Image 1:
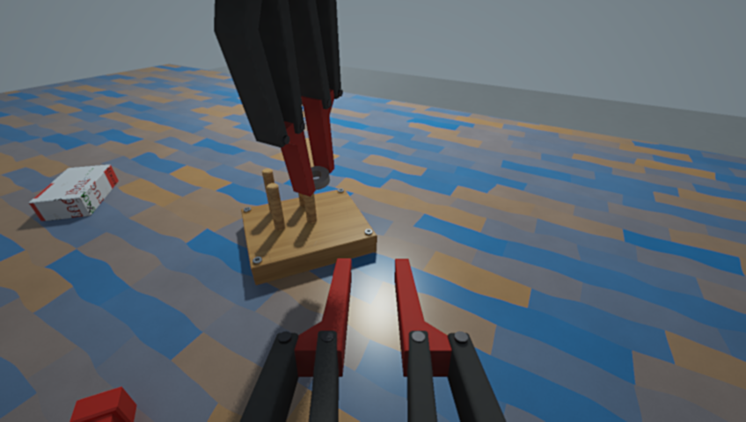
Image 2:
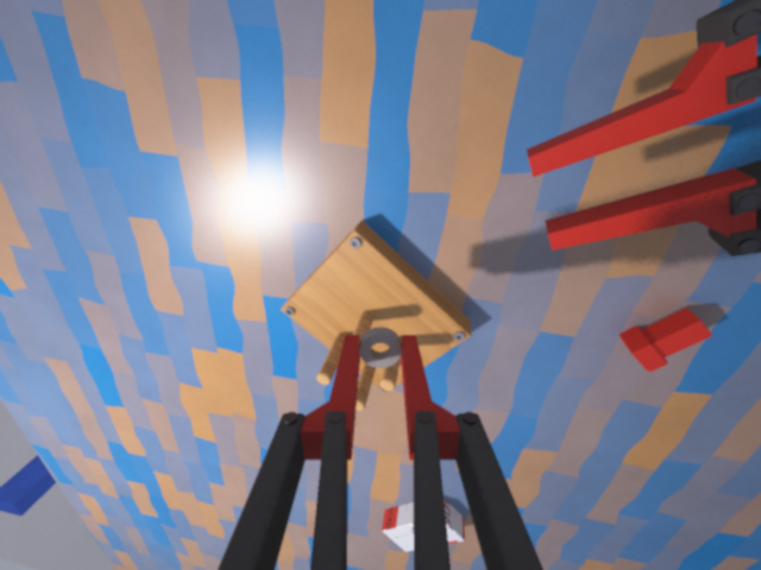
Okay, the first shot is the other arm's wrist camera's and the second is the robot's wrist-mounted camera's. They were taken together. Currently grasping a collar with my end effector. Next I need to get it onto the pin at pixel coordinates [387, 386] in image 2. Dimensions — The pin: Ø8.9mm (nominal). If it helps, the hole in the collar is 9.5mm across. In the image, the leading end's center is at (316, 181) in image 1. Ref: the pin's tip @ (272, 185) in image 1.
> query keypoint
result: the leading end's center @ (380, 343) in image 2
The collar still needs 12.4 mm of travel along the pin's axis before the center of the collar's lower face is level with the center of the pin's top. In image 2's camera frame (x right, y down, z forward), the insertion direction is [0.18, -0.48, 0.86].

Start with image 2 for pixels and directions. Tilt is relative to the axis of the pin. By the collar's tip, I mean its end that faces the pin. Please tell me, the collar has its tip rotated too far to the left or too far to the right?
Too far to the left.
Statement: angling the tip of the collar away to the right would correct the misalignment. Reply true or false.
true
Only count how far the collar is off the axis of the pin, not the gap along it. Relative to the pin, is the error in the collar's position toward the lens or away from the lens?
Toward the lens
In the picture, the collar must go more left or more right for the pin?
More right
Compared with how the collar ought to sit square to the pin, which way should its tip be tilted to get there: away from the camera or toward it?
Toward it
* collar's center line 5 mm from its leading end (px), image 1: (315, 175)
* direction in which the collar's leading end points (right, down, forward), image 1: [0.02, 0.71, 0.71]
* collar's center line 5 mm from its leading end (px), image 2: (380, 350)
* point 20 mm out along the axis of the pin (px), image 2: (381, 414)
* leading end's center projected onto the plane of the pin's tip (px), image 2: (384, 328)
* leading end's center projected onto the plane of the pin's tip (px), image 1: (317, 196)
